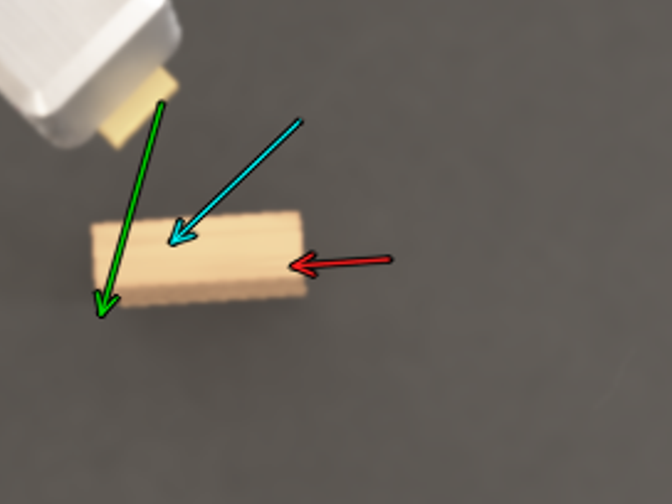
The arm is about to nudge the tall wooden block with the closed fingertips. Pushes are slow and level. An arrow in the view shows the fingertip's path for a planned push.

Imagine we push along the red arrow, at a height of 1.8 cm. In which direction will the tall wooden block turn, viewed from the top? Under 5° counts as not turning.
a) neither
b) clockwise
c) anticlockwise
a
